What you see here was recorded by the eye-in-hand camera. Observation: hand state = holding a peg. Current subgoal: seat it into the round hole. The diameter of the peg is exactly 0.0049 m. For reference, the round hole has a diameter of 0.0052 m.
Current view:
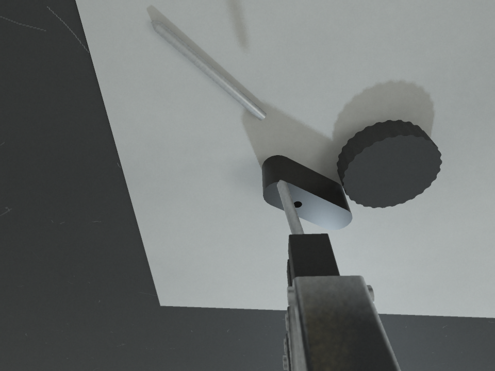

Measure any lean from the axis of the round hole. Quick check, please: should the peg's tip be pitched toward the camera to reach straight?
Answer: No

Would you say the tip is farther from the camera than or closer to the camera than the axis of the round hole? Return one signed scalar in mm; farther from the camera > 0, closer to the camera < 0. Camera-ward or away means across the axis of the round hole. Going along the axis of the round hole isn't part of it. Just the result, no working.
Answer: -29

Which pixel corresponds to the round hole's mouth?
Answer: (297, 204)

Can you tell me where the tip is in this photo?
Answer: (280, 180)

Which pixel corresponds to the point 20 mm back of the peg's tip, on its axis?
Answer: (290, 210)

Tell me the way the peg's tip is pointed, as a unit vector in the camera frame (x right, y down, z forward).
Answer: [-0.14, -0.67, 0.73]

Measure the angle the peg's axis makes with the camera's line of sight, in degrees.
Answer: 44

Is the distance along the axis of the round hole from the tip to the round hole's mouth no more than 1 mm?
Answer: no

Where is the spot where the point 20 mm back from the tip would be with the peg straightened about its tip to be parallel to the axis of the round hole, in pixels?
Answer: (283, 210)

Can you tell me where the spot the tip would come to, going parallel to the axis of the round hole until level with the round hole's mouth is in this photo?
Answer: (278, 167)

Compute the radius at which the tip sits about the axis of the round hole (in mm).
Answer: 30
